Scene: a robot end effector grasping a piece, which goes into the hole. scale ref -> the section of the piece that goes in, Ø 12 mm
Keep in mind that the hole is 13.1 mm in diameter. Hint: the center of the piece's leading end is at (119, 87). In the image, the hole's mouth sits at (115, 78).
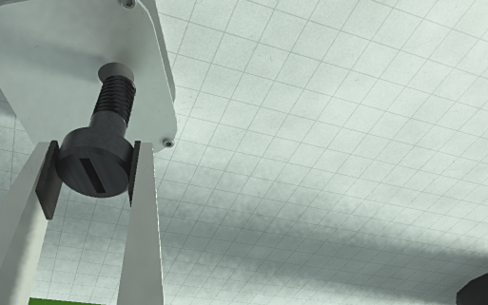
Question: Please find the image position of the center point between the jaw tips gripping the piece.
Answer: (99, 155)

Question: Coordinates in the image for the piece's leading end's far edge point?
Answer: (118, 100)

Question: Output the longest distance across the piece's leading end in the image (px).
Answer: 34 px

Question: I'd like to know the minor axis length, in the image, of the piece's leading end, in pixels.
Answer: 25 px

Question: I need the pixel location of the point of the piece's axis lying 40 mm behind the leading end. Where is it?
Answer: (93, 174)

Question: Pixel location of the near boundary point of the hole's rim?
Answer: (117, 62)

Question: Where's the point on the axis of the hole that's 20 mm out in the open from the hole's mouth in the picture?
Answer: (112, 113)

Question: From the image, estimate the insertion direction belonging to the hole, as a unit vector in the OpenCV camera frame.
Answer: [-0.07, -0.73, 0.68]

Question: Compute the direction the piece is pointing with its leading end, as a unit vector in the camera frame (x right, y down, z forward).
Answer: [0.07, -0.76, 0.65]

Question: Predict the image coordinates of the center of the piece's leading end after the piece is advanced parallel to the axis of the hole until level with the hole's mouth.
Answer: (120, 76)

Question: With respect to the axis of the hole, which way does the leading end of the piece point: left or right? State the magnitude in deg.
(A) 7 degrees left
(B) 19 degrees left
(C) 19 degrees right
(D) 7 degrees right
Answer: D

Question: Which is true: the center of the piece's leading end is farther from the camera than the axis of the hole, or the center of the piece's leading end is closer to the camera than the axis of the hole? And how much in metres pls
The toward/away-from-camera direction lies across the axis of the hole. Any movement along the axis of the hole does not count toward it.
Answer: Closer, 0.0008 m

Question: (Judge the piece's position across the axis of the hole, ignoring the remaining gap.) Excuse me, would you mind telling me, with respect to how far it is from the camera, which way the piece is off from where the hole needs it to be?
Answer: Too near the camera

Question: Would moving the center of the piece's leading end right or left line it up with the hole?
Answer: Left

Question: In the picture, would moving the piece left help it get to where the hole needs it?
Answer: Yes

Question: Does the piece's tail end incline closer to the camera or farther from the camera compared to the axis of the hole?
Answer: Farther
